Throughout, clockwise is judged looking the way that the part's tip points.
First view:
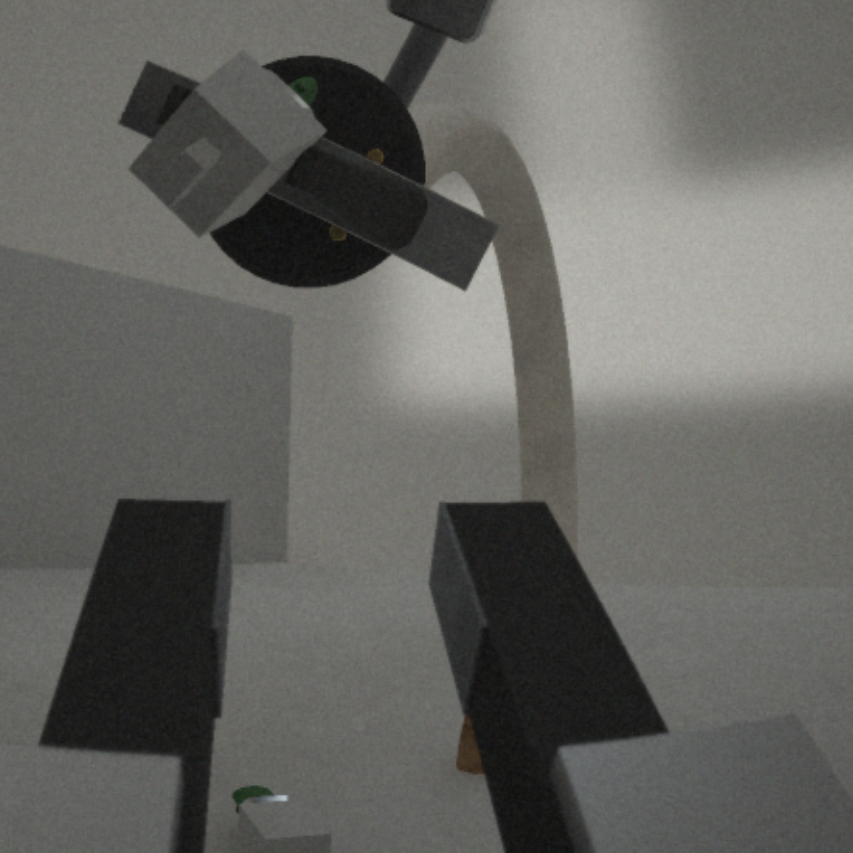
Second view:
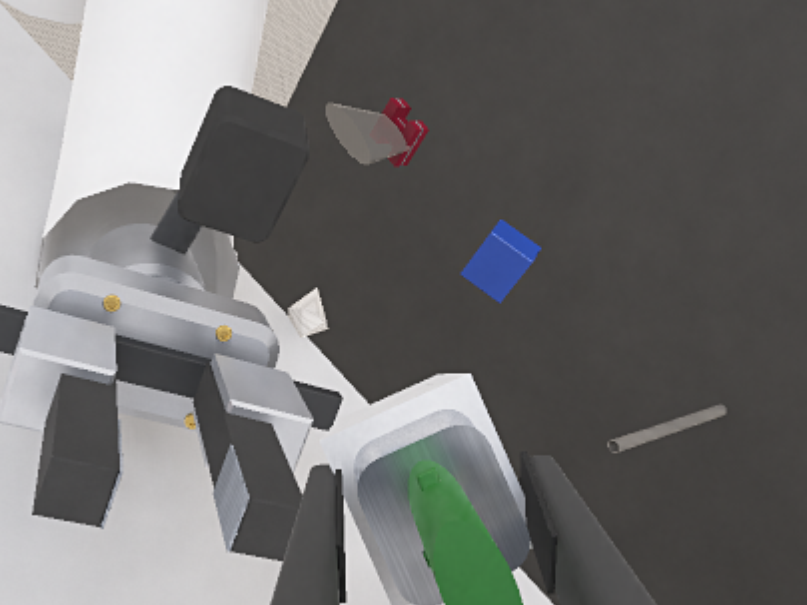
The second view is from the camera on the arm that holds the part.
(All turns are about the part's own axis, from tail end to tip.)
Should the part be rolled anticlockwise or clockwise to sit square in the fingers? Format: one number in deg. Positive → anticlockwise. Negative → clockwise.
-21
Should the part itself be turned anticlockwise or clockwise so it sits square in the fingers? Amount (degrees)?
clockwise, 21°
